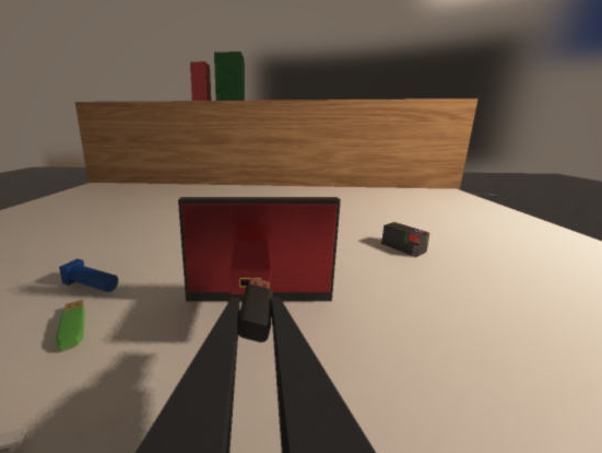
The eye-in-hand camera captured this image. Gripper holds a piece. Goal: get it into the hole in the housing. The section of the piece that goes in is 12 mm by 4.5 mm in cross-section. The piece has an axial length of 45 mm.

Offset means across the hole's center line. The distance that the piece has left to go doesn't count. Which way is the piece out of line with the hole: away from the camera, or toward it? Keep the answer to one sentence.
It is out of line toward the camera.
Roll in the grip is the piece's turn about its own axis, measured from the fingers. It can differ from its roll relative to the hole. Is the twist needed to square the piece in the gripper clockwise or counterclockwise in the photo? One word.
counterclockwise
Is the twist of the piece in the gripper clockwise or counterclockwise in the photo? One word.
clockwise
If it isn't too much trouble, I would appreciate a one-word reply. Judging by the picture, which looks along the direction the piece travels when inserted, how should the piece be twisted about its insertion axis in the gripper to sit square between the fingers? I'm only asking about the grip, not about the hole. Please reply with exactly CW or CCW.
CCW
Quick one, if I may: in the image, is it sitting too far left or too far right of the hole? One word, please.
right
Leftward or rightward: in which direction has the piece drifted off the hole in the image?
Rightward
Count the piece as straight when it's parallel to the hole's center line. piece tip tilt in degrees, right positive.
5
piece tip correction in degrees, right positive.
-5
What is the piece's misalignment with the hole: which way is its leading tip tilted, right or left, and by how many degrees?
Right, 5 degrees
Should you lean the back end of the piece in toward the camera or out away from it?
away
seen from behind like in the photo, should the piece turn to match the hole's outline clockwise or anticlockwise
anticlockwise
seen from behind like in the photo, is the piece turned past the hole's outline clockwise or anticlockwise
clockwise
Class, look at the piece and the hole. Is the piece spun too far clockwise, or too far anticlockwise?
clockwise
